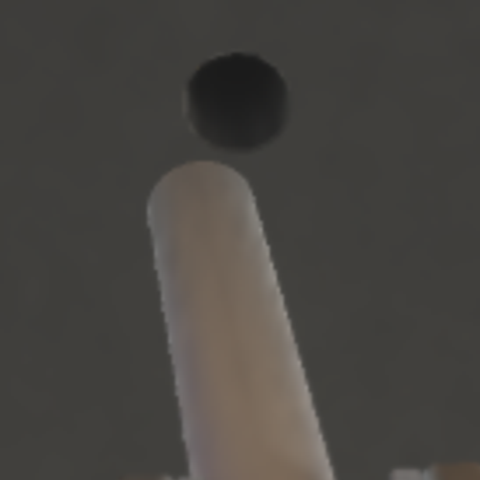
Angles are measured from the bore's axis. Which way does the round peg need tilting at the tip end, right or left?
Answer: Right
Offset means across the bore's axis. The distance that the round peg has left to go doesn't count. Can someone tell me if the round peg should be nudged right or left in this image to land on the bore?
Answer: It should be nudged right.
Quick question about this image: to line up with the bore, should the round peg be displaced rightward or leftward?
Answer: It should be displaced rightward.
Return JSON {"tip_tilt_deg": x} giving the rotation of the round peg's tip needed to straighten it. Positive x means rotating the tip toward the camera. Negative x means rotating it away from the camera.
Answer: {"tip_tilt_deg": -2}
